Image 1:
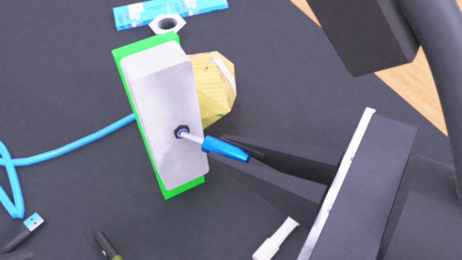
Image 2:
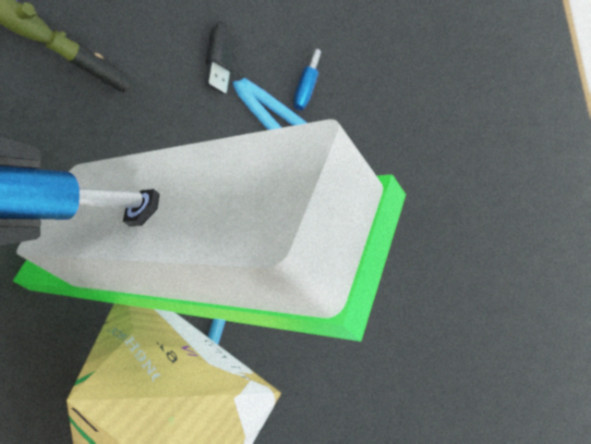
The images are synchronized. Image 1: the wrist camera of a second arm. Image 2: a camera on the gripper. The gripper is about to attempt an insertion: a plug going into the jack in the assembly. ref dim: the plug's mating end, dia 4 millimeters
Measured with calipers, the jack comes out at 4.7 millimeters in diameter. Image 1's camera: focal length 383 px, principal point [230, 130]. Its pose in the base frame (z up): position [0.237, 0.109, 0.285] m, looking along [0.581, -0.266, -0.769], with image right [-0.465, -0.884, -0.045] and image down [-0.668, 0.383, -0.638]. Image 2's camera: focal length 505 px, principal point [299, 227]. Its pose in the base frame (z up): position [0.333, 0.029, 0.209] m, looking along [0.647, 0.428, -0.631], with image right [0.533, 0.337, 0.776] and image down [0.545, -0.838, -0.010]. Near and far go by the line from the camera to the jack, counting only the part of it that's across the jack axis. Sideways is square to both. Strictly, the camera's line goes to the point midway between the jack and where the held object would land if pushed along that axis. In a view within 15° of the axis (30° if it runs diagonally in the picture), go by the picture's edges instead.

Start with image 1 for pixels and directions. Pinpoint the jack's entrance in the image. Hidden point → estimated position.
[182, 132]
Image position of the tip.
[181, 133]
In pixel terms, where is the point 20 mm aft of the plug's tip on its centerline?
[208, 144]
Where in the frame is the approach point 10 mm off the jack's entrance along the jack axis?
[188, 143]
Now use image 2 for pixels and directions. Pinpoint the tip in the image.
[138, 199]
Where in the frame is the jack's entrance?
[138, 205]
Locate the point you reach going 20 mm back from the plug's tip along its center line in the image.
[58, 195]
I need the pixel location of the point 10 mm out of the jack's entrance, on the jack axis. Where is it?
[106, 180]
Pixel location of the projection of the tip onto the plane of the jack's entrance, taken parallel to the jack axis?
[141, 201]
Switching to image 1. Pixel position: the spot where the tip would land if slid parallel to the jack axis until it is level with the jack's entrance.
[180, 132]
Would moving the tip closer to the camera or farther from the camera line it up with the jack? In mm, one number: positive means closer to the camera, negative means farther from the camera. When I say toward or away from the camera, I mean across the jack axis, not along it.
-0.9
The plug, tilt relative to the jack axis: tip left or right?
Left
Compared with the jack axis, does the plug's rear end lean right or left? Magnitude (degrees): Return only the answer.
32.8° right
